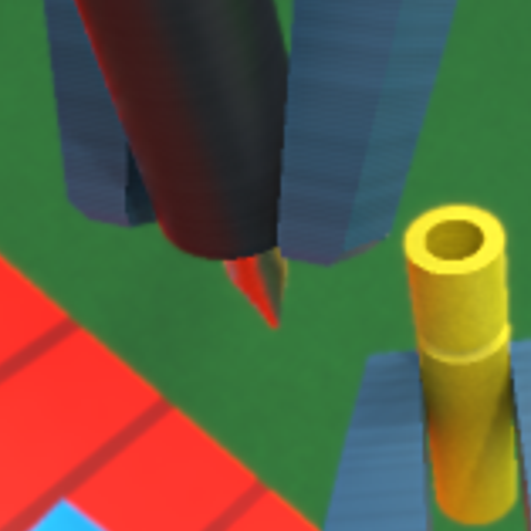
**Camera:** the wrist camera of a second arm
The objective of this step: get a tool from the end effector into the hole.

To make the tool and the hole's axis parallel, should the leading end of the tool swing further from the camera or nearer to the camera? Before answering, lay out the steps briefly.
If it were straight, the tool would be seen about 45° from end-on
It's seen about 42° from end-on
Its back end leans 45 - 42 = 3° nearer to the camera, so its leading end points further from the camera
Answer: nearer
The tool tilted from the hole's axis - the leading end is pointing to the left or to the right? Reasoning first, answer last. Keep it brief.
Leading end at (275, 324)
30 mm back along its center line: (200, 75)
If it were straight, that would be at (213, 60)
The difference has a component of 14.5 px to the left
At about 12.91 px/mm, that's 14.5 / 12.91 = 1.1 mm
Its back end leans asin(1.1 / 30) = 2° that way, so its leading end points to the right
Answer: right
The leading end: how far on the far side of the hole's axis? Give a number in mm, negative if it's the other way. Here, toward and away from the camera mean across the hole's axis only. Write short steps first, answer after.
Leading end at (275, 324), hole at (454, 239)
Gap along the axis ≈ 1.9 mm
Pushed straight in, it lands at (279, 338)
Its miss has a component of 70.5 px nearer to the camera
Scale that way ≈ 7.18 px/mm
Offset = 70.5 / 7.18 = 9.8 mm
Answer: -9.8
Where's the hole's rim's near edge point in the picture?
(458, 260)
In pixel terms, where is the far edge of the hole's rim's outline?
(449, 219)
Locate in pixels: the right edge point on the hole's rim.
(484, 235)
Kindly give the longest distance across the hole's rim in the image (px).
61 px
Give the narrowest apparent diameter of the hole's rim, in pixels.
41 px
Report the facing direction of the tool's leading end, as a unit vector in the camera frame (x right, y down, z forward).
[0.13, 0.61, 0.78]
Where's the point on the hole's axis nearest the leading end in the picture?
(452, 225)
